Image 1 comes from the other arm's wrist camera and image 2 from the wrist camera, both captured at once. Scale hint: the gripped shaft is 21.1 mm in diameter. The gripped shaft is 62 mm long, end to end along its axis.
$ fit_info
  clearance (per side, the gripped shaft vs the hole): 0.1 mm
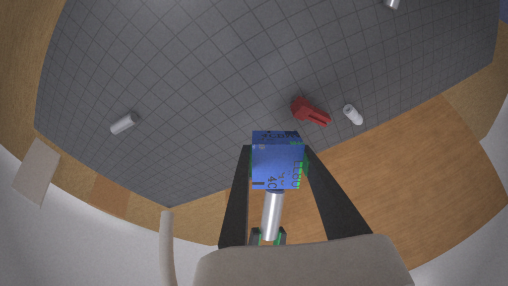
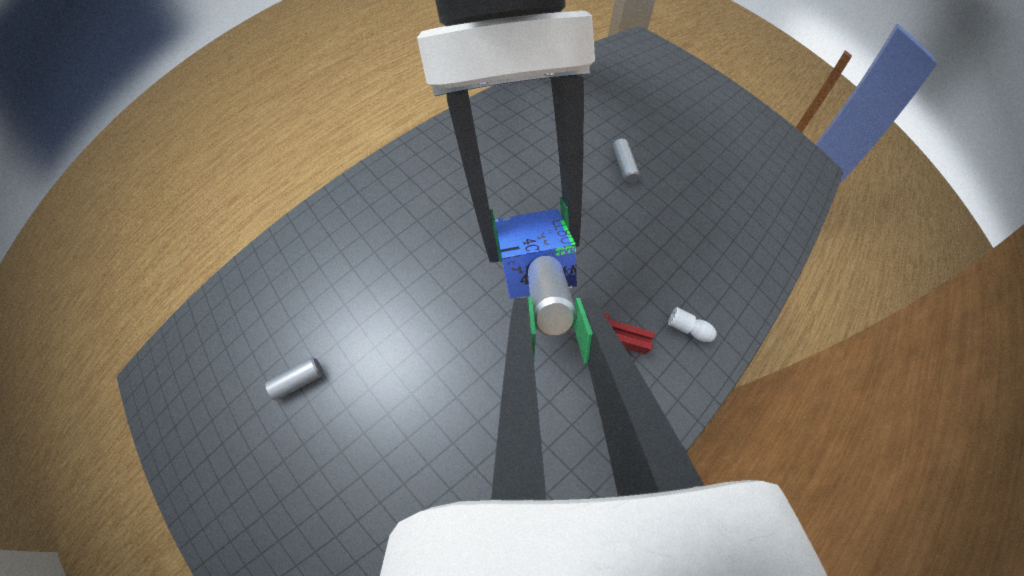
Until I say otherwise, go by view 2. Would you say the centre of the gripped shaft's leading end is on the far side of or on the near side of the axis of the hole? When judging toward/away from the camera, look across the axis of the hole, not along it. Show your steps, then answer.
View 2: tip at (545, 271), hole at (542, 270)
View 1: tip at (275, 188), hole at (275, 180)
Let g be the gap along the axis, d the offset away from view 2's camera, and s the offset to the right in view 2
s ≈ 1.2 mm
In view 2 it looks 1.0 mm out along the axis: 0.63 g + 0.78 d = 1.0
In view 1 it looks 8.3 mm out along the axis: 0.82 g - 0.57 d + 0.02 s = 8.3
Solving: g = 7.0 mm, d = -4.4 mm
=> Near side
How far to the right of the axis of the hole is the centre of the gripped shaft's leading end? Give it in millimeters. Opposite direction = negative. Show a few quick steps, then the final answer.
Tip at (545, 271), hole at (542, 270)
Gap along the axis ≈ 7.0 mm
Pushed straight in, it lands at (542, 264)
Its miss has a component of 1.9 px right
Scale that way ≈ 1.59 px/mm
Offset = 1.9 / 1.59 = 1.2 mm
=> 1.2
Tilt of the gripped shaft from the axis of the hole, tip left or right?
Right
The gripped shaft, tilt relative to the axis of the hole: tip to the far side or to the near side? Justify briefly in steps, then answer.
Tip at (545, 271)
50 mm back along its center line: (552, 308)
If it were straight, that would be at (564, 329)
The difference has a component of 20.5 px to the near side
At about 1.37 px/mm, that's 20.5 / 1.37 = 15.0 mm
Its tail end leans asin(15.0 / 50) = 17° that way, so its tip points to the far side
=> Far side
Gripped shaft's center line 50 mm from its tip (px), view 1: (269, 228)
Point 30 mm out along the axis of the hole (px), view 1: (273, 201)
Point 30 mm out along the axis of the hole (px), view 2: (553, 301)
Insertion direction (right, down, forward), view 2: [-0.14, -0.63, 0.76]
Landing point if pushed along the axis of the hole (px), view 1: (276, 182)
